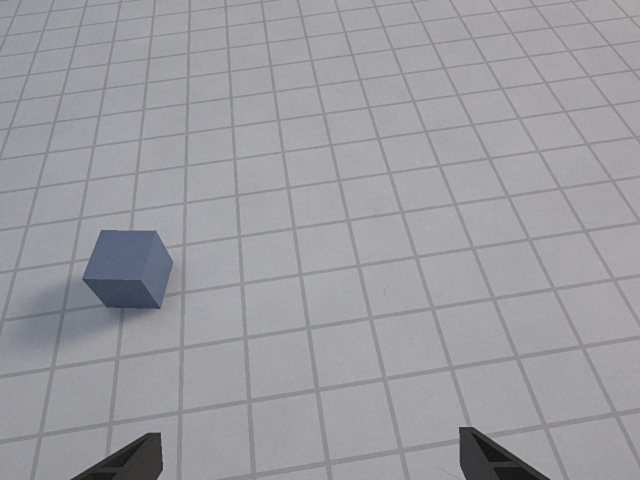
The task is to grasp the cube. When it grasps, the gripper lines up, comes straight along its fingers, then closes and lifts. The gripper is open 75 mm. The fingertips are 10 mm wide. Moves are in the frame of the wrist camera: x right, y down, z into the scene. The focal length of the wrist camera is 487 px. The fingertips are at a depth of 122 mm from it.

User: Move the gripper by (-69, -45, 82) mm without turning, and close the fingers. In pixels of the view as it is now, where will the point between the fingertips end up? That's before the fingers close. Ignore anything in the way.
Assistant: (149, 258)

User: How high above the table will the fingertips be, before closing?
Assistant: 11 mm

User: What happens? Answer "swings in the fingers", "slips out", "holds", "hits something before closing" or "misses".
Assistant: holds

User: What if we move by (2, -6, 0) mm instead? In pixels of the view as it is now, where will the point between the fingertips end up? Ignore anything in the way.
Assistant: (315, 423)

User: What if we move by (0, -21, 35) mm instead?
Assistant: (311, 337)

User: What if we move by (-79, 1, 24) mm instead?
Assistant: (47, 417)

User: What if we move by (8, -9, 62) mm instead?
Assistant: (334, 354)

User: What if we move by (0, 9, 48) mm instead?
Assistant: (311, 415)
